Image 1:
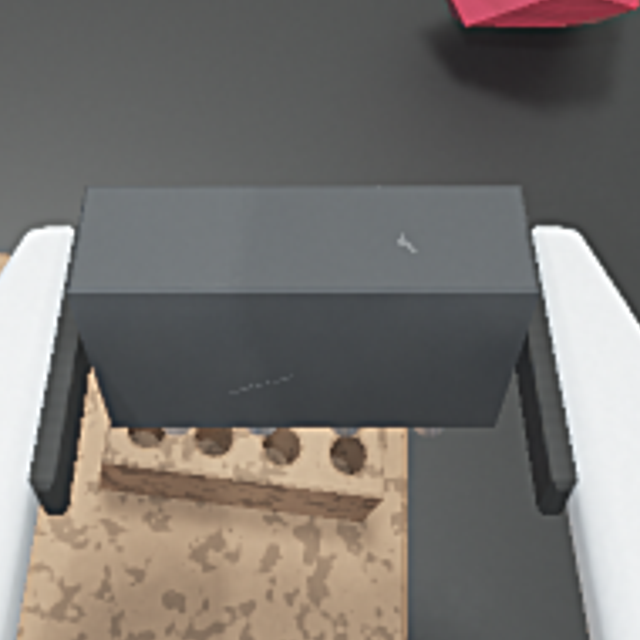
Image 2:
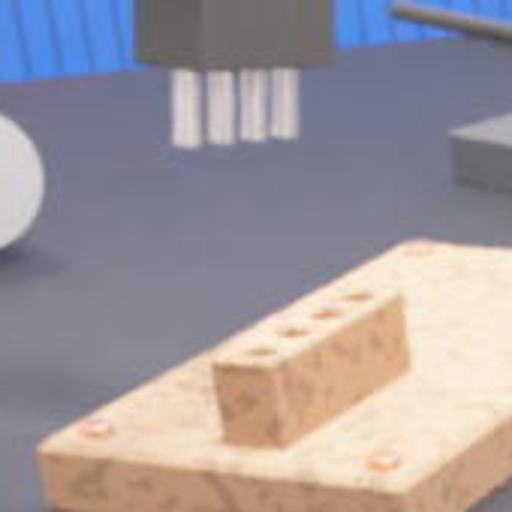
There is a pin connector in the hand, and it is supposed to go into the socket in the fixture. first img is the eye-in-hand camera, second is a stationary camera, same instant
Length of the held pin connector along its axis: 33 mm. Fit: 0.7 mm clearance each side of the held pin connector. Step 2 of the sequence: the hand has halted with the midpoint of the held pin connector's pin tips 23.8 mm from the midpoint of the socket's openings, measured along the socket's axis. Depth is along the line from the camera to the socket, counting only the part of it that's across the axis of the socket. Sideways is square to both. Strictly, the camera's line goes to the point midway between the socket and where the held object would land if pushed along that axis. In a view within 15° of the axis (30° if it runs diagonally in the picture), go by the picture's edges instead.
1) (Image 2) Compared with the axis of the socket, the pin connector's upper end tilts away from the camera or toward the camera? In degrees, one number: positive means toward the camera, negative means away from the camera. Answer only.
-7

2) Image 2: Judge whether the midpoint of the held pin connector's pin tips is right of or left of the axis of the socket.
Left

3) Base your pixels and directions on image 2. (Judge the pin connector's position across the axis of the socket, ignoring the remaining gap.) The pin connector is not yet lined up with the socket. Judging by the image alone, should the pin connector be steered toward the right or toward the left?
Toward the right

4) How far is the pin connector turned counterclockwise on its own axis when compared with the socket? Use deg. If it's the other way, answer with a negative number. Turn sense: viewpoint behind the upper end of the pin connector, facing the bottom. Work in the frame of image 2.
4

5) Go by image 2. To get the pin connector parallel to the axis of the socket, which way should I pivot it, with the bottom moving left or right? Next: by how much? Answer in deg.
9° right

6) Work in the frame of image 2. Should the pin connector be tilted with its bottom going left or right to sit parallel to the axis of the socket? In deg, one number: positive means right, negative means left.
9
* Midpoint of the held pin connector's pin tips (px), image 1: [303, 420]
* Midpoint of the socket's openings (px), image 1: [249, 440]
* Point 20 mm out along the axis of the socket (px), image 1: [278, 378]
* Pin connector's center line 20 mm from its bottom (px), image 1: [303, 318]
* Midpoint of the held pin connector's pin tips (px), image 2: [237, 140]
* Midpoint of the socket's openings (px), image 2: [309, 322]
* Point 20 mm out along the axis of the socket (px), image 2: [287, 168]
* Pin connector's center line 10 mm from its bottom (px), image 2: [238, 57]
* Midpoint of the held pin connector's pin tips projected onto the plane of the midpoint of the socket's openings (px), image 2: [265, 323]
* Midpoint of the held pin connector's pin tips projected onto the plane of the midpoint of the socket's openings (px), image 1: [263, 489]

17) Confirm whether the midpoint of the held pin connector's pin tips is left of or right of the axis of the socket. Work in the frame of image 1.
Right
